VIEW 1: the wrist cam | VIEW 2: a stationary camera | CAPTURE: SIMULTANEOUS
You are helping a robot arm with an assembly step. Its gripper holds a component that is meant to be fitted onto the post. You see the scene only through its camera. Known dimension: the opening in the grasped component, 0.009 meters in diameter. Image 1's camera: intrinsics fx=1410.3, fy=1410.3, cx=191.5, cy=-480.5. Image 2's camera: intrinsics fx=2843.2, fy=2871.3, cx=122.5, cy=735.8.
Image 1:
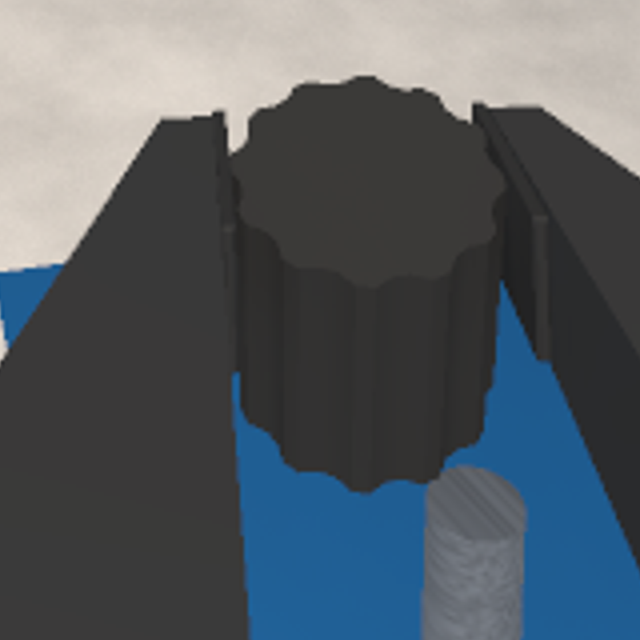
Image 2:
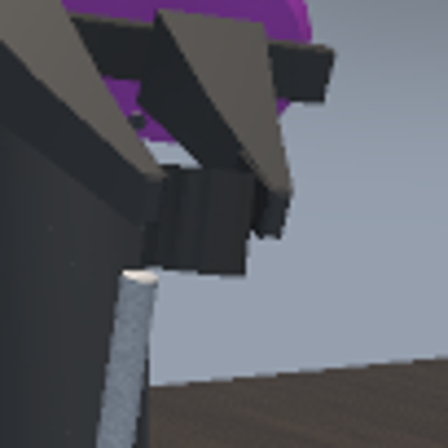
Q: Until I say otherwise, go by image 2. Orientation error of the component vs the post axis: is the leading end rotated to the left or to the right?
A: Right
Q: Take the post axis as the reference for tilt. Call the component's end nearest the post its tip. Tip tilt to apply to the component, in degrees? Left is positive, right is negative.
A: +2.6°
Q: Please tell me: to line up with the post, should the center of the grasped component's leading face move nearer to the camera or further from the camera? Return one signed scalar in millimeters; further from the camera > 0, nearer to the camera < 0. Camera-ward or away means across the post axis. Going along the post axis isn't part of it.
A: 7
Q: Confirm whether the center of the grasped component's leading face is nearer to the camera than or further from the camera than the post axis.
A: Nearer
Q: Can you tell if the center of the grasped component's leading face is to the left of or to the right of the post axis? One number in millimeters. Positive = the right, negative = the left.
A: 12
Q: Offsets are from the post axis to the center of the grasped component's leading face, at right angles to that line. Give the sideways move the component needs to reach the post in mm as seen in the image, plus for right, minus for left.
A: -12 mm
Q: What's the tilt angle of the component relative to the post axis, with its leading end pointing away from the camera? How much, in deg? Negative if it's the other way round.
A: -14.2
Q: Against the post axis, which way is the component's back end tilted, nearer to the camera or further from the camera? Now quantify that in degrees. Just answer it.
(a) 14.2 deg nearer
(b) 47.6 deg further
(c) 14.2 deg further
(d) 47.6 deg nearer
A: c
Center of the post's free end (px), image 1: (475, 503)
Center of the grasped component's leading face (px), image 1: (361, 366)
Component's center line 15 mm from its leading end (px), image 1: (364, 246)
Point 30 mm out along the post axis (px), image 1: (486, 181)
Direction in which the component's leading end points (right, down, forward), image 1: [0.02, 0.94, 0.33]
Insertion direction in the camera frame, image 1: [-0.02, 1.00, 0.09]
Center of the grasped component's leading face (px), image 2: (192, 272)
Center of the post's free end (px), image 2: (140, 275)
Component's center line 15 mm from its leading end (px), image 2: (199, 206)
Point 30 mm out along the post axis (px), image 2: (159, 150)
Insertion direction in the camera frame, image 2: [-0.14, 0.90, 0.42]
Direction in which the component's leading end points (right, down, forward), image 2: [-0.11, 0.98, 0.18]
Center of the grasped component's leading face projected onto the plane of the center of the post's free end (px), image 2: (189, 292)
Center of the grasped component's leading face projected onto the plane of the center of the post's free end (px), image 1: (359, 414)
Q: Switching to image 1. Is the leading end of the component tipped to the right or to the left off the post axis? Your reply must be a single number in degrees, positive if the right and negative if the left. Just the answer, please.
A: -0.5
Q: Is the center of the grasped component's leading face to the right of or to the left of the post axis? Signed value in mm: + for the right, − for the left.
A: -11
